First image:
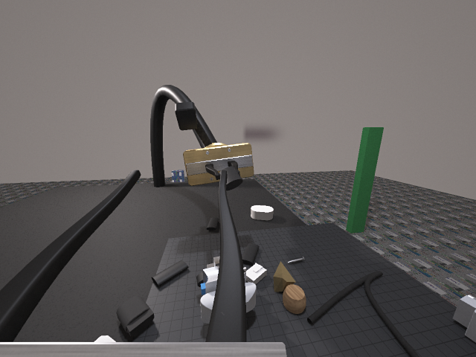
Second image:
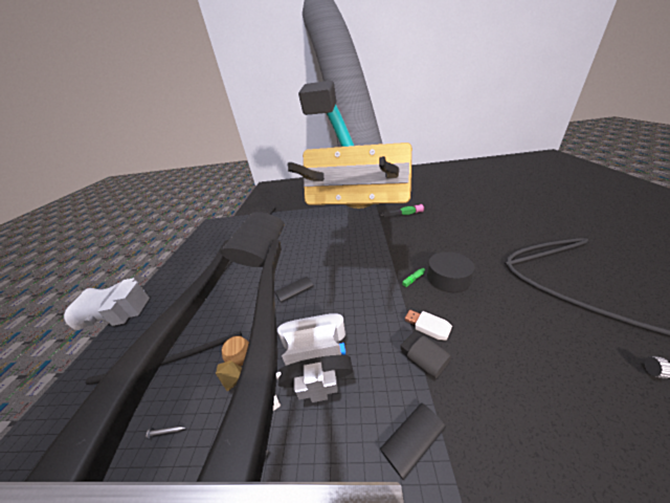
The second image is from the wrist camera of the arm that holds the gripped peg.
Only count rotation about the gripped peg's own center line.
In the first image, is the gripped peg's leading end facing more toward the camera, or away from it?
toward

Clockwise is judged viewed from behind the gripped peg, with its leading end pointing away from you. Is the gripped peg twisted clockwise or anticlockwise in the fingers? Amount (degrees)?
clockwise, 19 degrees
